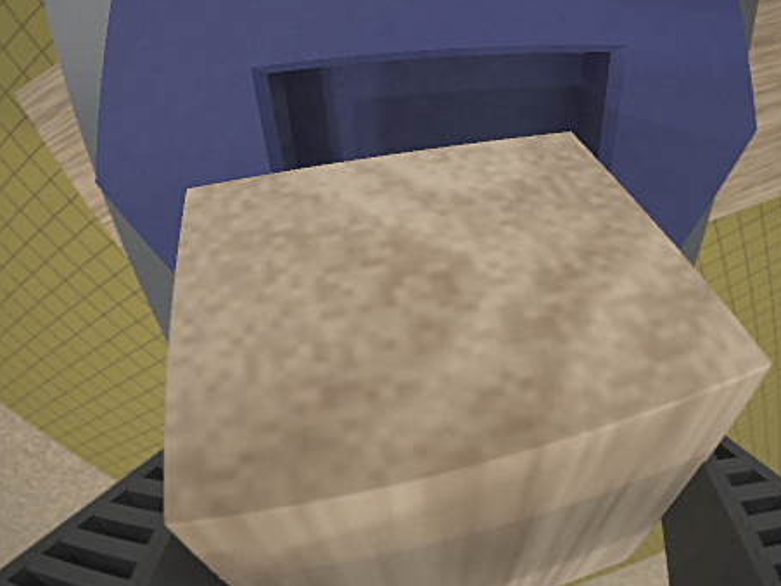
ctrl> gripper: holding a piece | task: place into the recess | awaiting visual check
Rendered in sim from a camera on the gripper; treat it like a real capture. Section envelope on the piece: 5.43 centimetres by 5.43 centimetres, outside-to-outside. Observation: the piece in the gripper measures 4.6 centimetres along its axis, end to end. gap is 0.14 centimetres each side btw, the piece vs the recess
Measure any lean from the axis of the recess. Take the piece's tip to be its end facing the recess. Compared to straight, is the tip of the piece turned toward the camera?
Yes
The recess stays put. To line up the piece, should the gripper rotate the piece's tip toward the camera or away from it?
Rotate the tip 3.4° away from the camera.
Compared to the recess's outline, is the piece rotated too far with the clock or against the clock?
with
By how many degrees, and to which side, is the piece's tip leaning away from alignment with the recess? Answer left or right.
9.1 degrees, left
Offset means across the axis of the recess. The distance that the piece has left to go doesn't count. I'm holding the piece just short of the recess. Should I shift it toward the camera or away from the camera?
I should shift it toward the camera.
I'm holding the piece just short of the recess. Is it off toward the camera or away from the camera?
It's off away from the camera.
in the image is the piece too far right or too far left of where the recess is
too far left
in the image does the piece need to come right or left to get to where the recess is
right
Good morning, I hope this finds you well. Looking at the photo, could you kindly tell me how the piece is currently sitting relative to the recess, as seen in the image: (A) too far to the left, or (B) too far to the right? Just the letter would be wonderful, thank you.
A
